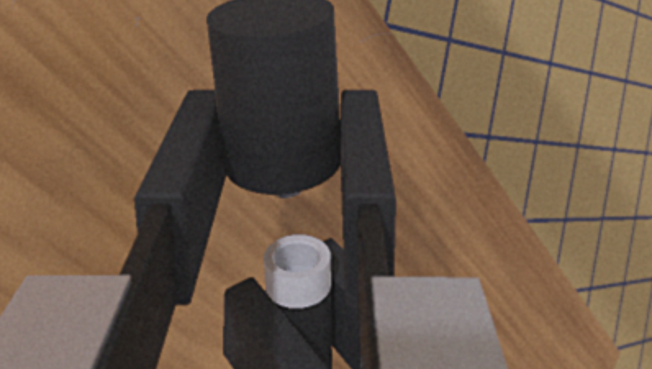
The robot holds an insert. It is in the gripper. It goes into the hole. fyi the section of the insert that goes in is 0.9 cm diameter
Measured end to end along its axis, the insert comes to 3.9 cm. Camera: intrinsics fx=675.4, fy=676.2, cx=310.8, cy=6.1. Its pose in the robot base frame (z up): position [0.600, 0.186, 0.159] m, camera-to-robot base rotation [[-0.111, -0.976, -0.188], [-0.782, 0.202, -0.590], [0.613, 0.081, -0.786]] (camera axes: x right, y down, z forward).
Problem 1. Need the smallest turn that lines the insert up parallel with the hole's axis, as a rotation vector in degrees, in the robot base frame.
[0, 1, -3]

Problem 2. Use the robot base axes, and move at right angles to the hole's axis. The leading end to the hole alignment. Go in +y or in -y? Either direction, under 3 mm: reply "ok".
ok

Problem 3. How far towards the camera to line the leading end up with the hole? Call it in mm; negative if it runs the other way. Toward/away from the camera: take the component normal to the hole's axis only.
1

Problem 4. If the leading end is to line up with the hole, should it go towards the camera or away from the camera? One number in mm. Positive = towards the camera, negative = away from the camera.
1

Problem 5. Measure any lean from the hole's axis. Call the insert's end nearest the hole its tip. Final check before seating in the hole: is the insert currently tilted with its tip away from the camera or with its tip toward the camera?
It is tilted with its tip 2° away from the camera.

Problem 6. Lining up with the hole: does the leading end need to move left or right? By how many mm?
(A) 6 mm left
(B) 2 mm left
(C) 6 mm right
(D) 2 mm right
D

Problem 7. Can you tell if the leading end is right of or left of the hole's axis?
Left

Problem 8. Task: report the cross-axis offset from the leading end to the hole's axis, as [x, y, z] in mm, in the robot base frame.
[-0.2, -1.1, 1.6]

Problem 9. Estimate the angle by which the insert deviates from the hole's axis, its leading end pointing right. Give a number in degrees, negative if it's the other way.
2

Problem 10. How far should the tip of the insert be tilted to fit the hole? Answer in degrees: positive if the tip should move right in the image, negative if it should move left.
-2°

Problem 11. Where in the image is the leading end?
(285, 186)

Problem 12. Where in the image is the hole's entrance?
(296, 255)

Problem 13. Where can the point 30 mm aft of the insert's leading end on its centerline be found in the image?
(274, 56)

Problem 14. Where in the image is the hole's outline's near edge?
(297, 270)

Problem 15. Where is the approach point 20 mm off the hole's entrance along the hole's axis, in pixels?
(293, 174)

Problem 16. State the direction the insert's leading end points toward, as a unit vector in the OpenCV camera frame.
[0.06, 0.94, 0.33]

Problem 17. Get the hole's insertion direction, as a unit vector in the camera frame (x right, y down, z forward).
[0.03, 0.96, 0.29]

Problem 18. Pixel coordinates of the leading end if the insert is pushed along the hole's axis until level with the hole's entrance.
(288, 254)

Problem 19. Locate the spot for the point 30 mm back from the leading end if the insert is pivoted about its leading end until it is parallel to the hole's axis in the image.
(279, 53)

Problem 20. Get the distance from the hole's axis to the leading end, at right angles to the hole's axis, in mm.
2 mm
